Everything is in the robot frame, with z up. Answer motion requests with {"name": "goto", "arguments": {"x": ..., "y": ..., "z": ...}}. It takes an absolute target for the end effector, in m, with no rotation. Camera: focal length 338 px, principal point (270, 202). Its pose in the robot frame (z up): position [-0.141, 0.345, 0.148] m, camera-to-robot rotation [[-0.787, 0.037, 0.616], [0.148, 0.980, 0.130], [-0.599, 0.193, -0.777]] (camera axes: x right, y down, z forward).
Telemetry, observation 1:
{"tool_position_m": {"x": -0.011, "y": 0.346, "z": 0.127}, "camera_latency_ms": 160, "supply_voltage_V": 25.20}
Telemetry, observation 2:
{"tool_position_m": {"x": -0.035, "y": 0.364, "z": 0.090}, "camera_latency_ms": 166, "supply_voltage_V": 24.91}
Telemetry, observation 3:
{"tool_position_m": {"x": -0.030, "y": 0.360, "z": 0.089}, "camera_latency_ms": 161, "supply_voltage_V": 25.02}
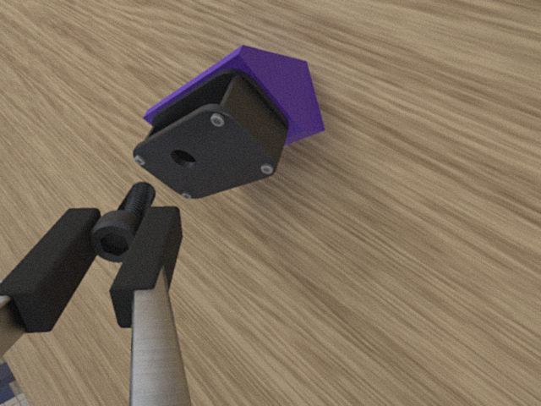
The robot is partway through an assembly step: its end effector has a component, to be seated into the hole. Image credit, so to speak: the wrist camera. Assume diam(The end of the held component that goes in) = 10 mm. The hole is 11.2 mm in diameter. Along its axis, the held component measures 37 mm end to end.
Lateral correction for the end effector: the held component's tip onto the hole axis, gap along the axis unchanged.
{"name": "goto", "arguments": {"x": -0.040, "y": 0.362, "z": 0.086}}

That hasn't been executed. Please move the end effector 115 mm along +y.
{"name": "goto", "arguments": {"x": -0.030, "y": 0.475, "z": 0.089}}

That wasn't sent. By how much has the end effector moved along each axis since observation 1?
{"x": -0.019, "y": 0.014, "z": -0.038}
